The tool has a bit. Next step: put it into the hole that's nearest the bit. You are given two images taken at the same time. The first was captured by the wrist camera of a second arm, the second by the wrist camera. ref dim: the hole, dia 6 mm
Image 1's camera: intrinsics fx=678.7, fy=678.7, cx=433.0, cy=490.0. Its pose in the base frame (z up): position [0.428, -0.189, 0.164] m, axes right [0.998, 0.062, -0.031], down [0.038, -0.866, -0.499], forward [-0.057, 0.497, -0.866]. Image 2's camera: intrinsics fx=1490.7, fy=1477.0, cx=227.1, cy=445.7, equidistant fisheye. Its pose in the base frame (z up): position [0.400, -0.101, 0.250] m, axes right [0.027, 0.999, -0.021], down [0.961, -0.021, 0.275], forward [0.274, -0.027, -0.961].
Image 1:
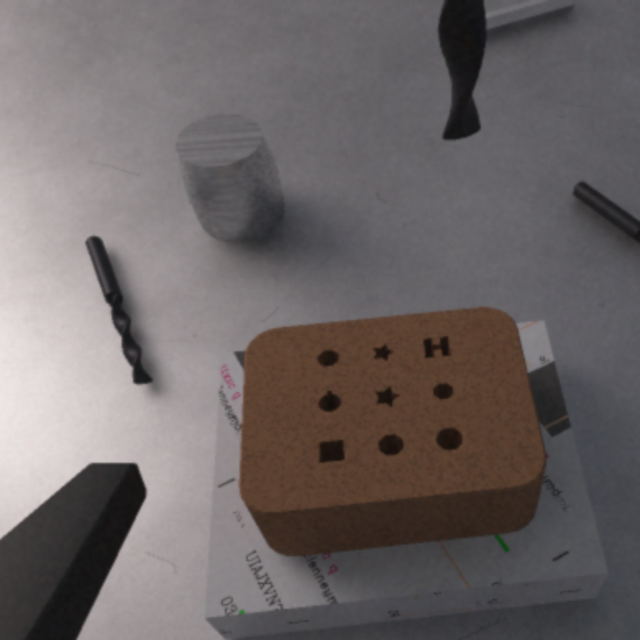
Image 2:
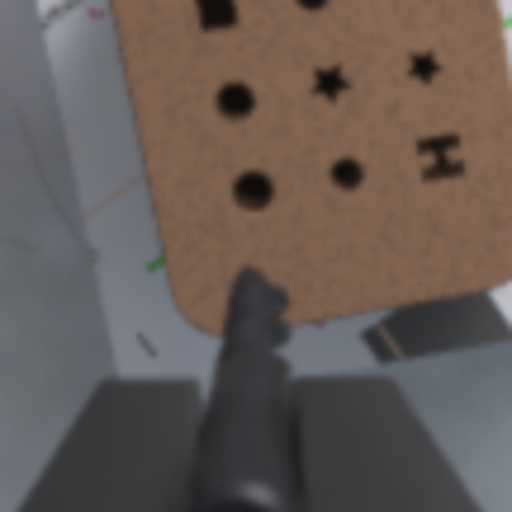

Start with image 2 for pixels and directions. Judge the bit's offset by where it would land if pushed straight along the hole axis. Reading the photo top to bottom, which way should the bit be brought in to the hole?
Toward the top
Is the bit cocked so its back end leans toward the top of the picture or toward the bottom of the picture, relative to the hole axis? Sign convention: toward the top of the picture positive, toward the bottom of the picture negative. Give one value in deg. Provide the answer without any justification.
-0.1
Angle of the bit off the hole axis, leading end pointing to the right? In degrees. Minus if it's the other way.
0.9
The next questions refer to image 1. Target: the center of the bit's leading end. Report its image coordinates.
(461, 132)
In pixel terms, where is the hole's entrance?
(450, 438)
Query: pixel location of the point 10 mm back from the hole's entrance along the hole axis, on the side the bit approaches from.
(449, 412)
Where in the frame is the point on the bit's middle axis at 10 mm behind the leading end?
(462, 54)
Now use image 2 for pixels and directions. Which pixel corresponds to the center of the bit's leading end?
(260, 292)
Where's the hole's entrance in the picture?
(253, 191)
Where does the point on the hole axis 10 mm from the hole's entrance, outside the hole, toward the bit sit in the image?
(252, 199)
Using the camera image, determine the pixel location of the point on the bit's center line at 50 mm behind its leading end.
(248, 429)
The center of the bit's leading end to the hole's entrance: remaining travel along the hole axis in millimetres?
71.5 mm
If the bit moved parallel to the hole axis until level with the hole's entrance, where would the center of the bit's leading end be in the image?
(259, 206)
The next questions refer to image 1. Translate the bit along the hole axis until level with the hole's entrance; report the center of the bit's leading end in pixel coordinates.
(459, 435)
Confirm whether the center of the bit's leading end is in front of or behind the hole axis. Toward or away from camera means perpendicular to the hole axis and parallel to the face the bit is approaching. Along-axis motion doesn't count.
Behind
